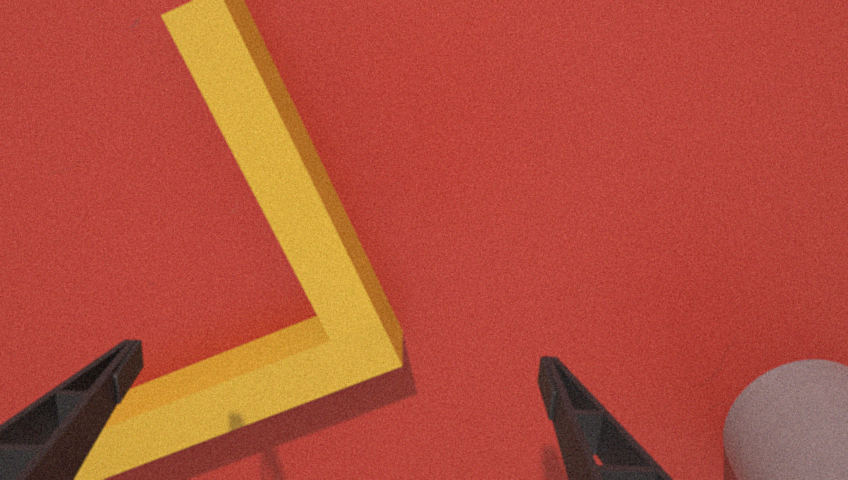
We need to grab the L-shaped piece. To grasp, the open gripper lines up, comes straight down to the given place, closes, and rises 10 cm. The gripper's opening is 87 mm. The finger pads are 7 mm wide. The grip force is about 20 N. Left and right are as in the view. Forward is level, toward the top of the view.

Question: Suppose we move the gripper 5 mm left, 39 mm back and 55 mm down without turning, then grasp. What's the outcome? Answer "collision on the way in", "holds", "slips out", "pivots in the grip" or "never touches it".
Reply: collision on the way in

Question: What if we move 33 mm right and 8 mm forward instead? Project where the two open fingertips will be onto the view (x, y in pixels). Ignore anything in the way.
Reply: (294, 317) and (691, 333)

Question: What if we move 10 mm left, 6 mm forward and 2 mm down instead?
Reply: (94, 322) and (491, 338)
